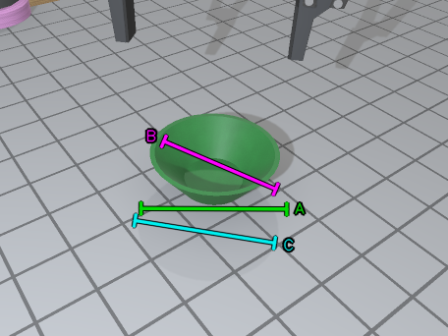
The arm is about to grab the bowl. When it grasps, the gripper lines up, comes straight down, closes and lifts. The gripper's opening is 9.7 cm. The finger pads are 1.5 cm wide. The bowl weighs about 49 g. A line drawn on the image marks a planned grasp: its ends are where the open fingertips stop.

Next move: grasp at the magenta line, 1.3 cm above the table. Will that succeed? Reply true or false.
true
